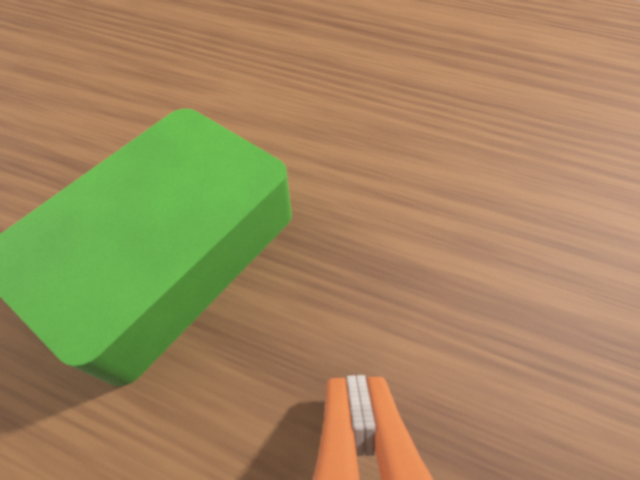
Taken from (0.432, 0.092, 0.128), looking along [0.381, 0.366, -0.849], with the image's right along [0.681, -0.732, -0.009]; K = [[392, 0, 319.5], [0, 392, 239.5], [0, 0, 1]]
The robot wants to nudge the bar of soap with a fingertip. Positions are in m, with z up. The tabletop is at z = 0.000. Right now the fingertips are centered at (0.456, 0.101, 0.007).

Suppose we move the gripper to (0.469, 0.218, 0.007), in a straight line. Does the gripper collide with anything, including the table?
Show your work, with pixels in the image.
Path of the gripper's tip: (355, 387) to (160, 163)
Height above the table: 0.007 m to 0.007 m
After 0.050 m, a finger hits the bar of soap at (229, 264).
Answer: Yes
